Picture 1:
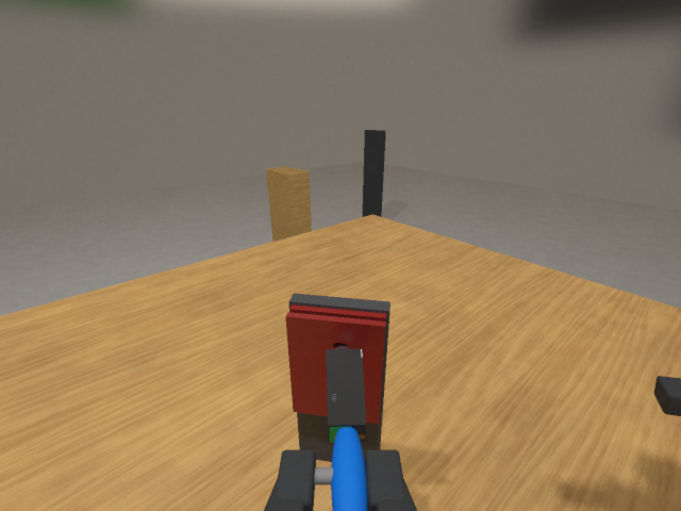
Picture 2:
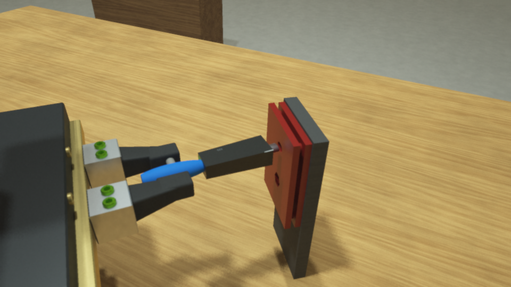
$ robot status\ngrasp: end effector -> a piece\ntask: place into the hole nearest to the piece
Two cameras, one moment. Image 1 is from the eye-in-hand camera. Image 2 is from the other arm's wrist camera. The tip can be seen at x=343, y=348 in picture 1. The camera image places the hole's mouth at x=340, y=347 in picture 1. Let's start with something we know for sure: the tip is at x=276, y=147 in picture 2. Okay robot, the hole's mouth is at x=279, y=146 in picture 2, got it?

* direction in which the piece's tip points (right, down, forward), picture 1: [-0.02, -0.40, 0.92]
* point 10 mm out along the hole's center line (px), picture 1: x=336, y=362
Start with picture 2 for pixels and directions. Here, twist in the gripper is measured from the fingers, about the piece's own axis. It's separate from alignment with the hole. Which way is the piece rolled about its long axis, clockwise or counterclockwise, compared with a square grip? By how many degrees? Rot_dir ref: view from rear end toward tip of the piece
0°
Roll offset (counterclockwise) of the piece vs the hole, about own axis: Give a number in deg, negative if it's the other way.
0
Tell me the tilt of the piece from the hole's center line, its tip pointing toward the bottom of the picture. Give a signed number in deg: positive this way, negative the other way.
-6
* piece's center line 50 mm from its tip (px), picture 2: x=188, y=169
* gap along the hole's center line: 2.4 mm
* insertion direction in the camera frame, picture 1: [0.17, -0.40, 0.90]
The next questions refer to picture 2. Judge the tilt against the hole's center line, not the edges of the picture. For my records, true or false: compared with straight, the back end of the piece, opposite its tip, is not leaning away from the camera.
True
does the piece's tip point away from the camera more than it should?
yes
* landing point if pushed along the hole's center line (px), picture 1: x=344, y=345
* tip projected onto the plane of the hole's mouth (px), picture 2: x=280, y=146
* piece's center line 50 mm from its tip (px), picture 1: x=347, y=453
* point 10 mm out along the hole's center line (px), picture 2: x=262, y=148
